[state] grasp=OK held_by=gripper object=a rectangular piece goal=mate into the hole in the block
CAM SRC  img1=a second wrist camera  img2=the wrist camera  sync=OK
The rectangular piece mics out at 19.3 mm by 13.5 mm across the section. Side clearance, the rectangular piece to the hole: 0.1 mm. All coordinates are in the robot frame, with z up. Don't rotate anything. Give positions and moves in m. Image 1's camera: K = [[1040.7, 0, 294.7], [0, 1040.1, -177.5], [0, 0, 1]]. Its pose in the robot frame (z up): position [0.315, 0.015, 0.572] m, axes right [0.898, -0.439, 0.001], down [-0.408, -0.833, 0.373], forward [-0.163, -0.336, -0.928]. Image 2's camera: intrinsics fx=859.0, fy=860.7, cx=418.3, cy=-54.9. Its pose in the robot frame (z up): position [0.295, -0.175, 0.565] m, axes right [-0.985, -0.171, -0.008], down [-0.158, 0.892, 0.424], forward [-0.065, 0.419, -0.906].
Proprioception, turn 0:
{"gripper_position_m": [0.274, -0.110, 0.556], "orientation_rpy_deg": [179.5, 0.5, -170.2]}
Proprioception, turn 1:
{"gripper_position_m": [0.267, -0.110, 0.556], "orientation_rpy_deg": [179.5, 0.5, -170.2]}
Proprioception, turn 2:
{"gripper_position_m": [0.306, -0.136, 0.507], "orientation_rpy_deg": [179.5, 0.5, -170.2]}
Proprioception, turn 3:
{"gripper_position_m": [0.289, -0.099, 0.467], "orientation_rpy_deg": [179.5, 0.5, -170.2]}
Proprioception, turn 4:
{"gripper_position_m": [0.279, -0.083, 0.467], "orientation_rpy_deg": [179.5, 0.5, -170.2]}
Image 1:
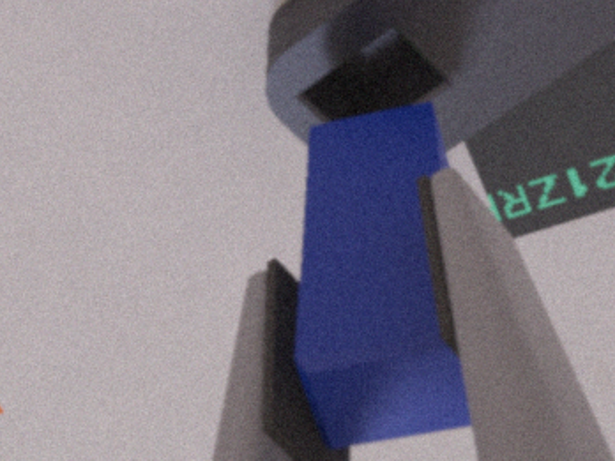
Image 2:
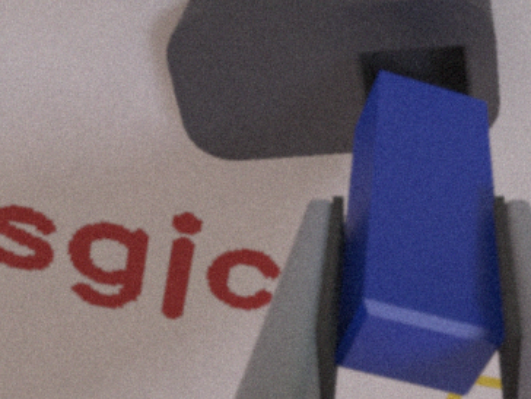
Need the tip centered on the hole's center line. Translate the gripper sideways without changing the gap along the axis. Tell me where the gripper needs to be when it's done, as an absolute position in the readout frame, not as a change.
[0.280, -0.081, 0.467]
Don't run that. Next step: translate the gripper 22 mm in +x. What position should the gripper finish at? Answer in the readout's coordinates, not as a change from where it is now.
[0.301, -0.083, 0.467]
